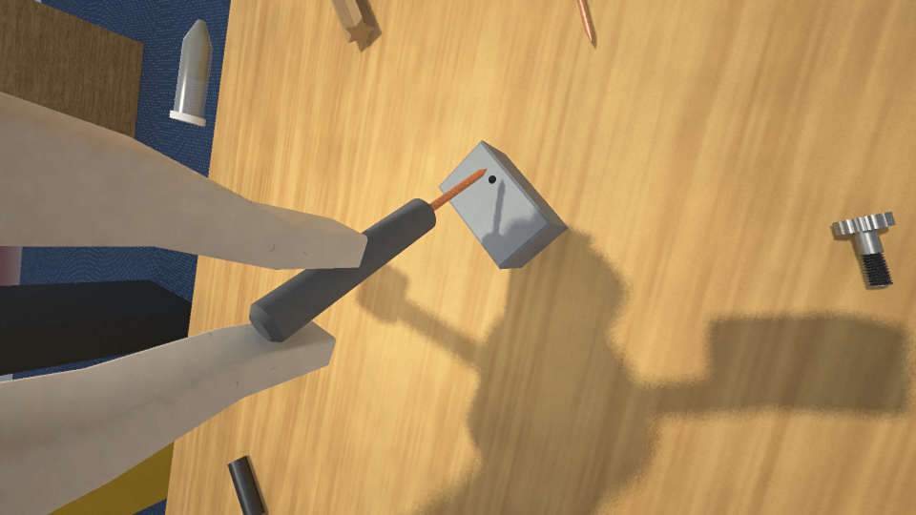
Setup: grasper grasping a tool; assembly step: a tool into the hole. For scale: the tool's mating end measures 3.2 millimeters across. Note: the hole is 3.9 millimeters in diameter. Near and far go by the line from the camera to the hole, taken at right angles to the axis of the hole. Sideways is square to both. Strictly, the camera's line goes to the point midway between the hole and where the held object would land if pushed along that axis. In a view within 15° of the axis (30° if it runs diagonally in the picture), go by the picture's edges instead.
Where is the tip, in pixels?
[486, 169]

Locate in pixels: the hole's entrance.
[492, 179]

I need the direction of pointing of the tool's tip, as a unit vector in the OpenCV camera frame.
[0.58, -0.52, 0.63]

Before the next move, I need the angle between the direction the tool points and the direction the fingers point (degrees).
33.7

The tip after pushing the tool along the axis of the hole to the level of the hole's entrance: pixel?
[499, 174]

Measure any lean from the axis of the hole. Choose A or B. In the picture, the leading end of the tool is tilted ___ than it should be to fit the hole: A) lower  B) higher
B

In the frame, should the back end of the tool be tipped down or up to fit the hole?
up

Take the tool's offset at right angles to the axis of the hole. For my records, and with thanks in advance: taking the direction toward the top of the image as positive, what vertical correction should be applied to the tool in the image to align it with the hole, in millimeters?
-3.1 mm

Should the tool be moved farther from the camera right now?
Yes

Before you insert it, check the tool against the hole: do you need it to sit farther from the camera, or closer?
Farther
